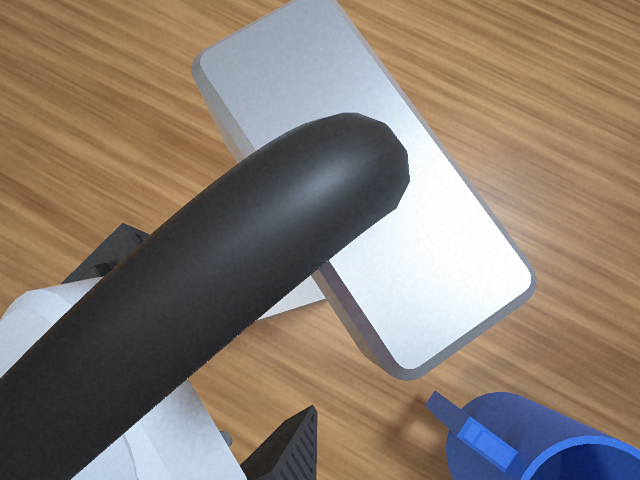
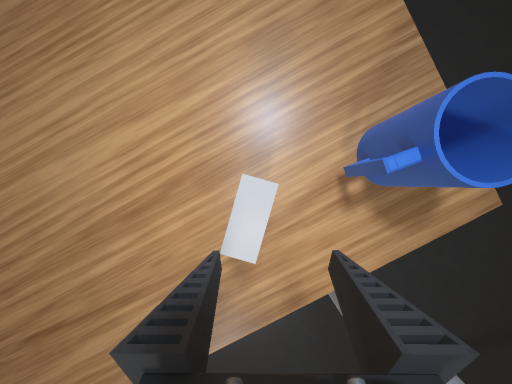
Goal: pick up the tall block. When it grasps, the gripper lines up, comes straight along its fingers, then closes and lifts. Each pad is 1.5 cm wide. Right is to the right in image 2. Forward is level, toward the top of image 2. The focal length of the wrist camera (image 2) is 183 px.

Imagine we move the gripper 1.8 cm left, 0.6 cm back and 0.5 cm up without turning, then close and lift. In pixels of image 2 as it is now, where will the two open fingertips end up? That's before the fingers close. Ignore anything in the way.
[187, 273] and [300, 273]

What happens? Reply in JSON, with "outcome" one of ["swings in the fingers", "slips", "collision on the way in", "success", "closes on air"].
{"outcome": "closes on air"}
